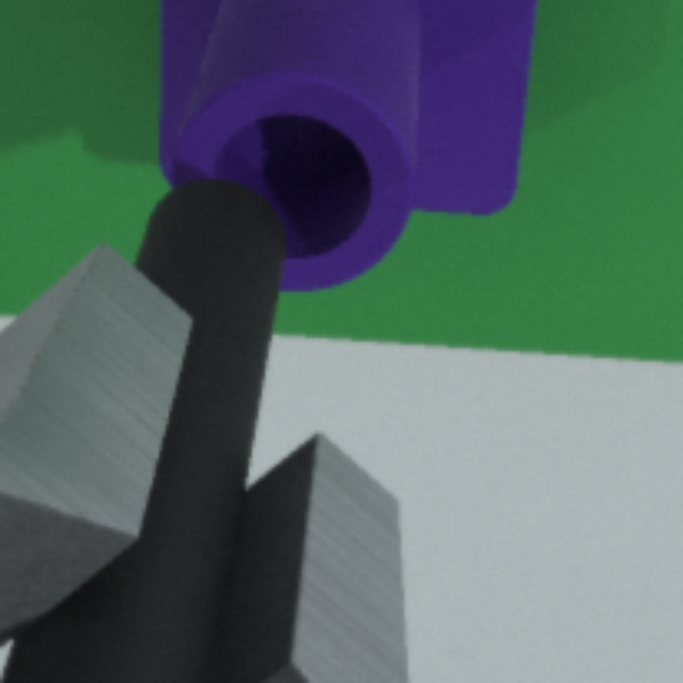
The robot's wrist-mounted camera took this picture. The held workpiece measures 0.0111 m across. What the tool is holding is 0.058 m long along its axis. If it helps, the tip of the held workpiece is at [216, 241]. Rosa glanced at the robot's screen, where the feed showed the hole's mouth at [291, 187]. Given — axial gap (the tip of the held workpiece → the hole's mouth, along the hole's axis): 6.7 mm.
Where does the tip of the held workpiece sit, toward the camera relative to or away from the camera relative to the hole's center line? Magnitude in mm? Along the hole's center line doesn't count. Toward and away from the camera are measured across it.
Away, 2.6 mm

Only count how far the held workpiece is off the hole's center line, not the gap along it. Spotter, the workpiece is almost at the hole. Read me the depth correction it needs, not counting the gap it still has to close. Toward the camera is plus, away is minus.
+2.6 mm

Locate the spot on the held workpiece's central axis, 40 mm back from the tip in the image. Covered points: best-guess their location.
[138, 561]

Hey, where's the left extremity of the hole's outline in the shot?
[212, 171]

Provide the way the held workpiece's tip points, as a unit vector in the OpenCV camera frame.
[0.00, -0.44, 0.90]

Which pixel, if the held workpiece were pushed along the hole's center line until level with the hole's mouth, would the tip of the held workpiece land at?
[225, 203]

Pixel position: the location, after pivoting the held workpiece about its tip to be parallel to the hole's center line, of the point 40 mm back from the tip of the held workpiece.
[138, 561]
